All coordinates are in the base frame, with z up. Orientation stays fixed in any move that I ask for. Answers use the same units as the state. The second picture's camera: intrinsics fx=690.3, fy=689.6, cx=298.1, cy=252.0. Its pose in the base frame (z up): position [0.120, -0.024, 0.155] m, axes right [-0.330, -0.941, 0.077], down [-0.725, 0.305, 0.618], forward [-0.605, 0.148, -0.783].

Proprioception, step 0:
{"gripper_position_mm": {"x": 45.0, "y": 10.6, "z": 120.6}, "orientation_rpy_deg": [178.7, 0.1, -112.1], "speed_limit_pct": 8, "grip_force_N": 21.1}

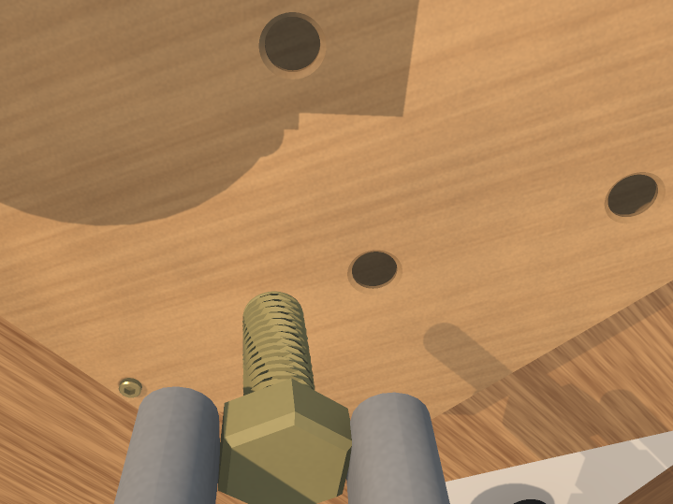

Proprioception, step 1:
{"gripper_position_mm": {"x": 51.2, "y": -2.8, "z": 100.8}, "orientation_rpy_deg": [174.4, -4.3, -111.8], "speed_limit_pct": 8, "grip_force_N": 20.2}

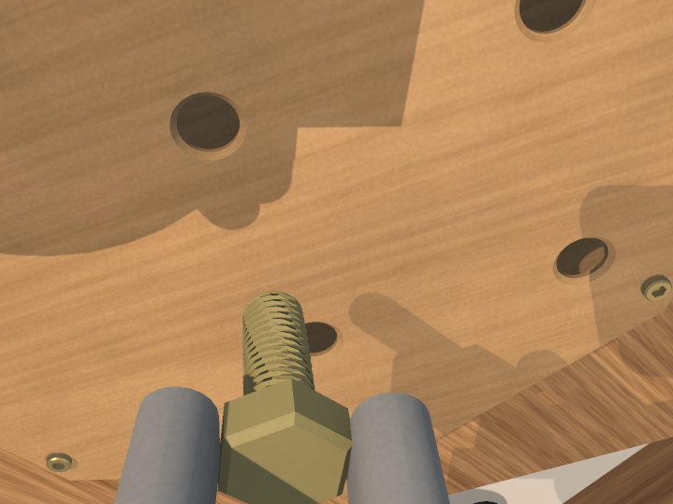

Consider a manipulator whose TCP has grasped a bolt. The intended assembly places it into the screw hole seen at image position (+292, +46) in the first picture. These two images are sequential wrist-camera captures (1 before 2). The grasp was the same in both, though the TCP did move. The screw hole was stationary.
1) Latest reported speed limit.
8%
